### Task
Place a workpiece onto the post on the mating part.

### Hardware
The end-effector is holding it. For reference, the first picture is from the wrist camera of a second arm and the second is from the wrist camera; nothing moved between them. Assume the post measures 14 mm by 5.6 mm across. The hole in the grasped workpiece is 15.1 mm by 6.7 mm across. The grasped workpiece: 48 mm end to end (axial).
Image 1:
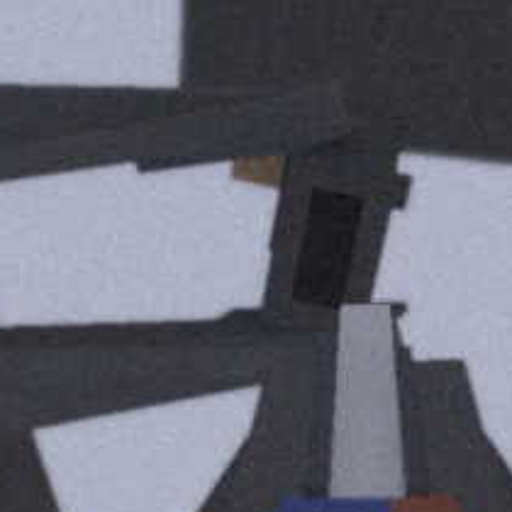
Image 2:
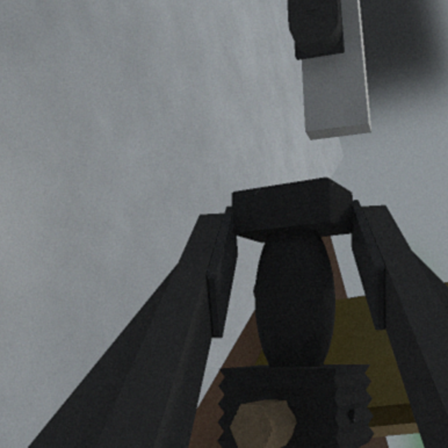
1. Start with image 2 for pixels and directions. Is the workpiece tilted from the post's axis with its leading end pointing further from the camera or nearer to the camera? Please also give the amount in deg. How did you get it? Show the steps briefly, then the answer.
If it were straight, the workpiece would be seen about 74° from end-on
It's seen about 75° from end-on
Its rear end leans 75 - 74 = 1° further from the camera, so its leading end points nearer to the camera
Answer: 1° nearer
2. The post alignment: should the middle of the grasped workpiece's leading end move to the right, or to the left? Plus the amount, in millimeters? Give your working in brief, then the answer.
Leading end at (292, 191), post at (338, 132)
Gap along the axis ≈ 13.9 mm
Pushed straight on, it lands at (289, 130)
Its miss has a component of 48.8 px to the left
Scale that way ≈ 4.56 px/mm
Offset = 48.8 / 4.56 = 10.7 mm
Answer: 10.7 mm right
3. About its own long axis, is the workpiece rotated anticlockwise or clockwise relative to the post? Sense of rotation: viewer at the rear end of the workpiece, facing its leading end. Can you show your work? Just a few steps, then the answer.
Across its leading end, its midline runs from (246, 198) to (341, 184)
Matched to the post, that would run from (242, 196) to (344, 187)
So it's rolled about 13° anticlockwise
Answer: anticlockwise
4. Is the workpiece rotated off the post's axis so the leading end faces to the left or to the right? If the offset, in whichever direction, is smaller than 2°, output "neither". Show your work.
Leading end at (292, 191)
30 mm back along its center line: (295, 341)
If it were straight, that would be at (298, 341)
The difference has a component of 3.3 px to the left
At about 5.17 px/mm, that's 3.3 / 5.17 = 0.6 mm
Its rear end leans asin(0.6 / 30) = 1° that way, so its leading end points to the right
Answer: neither
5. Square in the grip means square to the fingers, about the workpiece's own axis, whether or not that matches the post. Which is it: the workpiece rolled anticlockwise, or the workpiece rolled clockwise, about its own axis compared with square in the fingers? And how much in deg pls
26° anticlockwise
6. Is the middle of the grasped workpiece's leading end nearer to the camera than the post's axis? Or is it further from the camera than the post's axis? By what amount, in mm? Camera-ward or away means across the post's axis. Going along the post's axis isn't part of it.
2.8 mm nearer
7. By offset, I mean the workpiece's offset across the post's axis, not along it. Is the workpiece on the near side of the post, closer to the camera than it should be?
Yes
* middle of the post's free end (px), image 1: (365, 361)
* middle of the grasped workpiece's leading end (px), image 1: (327, 249)
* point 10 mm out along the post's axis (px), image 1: (365, 334)
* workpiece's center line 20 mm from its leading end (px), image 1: (332, 211)
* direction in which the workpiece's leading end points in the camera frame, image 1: [-0.02, 0.30, -0.95]
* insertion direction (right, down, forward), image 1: [-0.01, 0.28, -0.96]
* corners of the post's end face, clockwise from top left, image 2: (305, 131), (368, 123), (371, 132), (310, 140)
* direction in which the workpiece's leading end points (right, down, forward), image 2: [-0.02, -0.95, 0.31]
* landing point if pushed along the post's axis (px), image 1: (324, 279)
